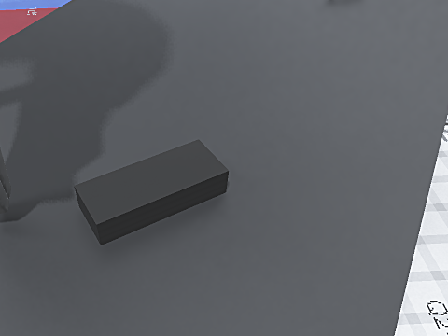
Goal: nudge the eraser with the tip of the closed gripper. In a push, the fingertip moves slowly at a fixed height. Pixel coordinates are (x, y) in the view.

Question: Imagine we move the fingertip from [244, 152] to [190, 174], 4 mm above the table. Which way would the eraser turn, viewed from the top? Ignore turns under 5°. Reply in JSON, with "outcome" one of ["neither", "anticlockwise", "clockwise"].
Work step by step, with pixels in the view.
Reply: In the view, it goes mostly left.
The center of mass is at [152, 189].
The push's line passes through the center of mass.
Pushing left, through the center of mass, slides it with almost no turn.
Answer: {"outcome": "neither"}
